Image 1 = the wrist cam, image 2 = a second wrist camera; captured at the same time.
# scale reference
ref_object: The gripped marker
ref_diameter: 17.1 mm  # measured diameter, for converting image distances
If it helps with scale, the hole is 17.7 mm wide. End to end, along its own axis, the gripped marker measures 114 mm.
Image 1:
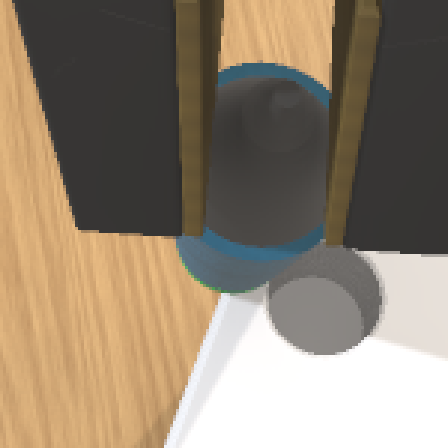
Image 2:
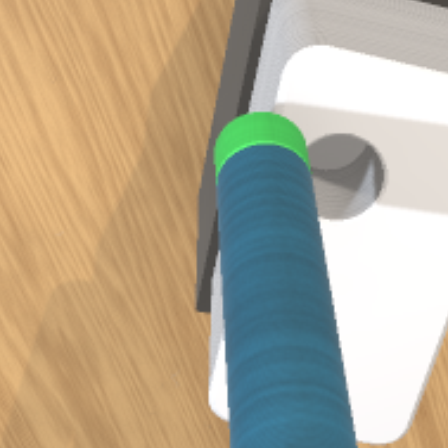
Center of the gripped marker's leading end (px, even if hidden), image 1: [232, 237]
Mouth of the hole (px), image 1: [324, 297]
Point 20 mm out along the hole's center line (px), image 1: [337, 268]
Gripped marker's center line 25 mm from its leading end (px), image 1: [238, 222]
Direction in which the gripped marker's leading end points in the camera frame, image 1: [-0.09, -0.01, 1.00]
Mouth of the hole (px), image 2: [338, 180]
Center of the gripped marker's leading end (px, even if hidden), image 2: [260, 150]
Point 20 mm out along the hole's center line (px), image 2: [348, 228]
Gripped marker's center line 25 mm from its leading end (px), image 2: [269, 232]
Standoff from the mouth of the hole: 2.2 mm
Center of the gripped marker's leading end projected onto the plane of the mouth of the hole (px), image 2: [260, 145]
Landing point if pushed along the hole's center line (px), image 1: [232, 240]
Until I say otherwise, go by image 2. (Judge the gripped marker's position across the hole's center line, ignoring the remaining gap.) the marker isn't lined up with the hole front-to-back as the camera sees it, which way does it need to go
back, away from the camera
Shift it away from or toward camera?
Away
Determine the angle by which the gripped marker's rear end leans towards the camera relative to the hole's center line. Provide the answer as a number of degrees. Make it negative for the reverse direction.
-10
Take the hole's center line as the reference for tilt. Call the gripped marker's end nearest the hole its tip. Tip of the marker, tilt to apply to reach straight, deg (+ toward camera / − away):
-10°
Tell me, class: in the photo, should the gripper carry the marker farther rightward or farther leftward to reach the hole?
It should carry it farther rightward.
